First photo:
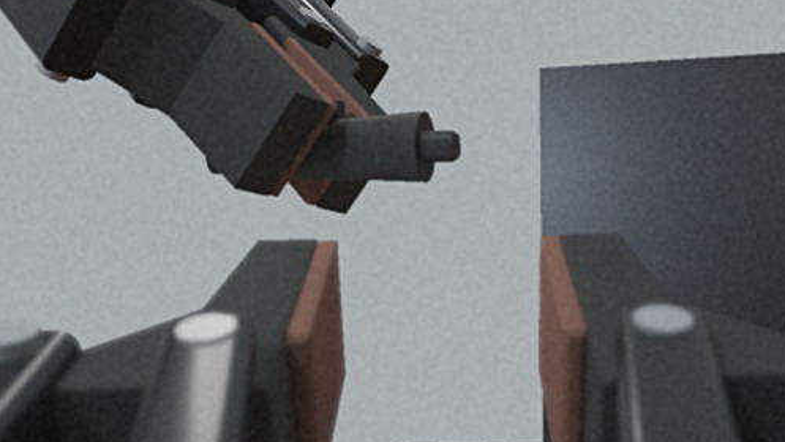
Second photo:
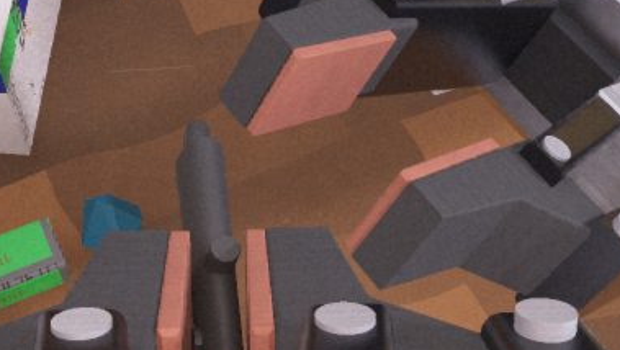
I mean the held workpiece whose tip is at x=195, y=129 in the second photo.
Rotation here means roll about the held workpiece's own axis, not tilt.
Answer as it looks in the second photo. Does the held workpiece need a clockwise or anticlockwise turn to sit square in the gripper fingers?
Anticlockwise

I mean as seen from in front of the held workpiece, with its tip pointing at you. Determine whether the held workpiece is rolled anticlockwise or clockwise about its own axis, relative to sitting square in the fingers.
Anticlockwise

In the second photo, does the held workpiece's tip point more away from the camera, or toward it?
Away

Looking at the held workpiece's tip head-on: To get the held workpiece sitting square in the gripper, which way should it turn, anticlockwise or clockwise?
Clockwise
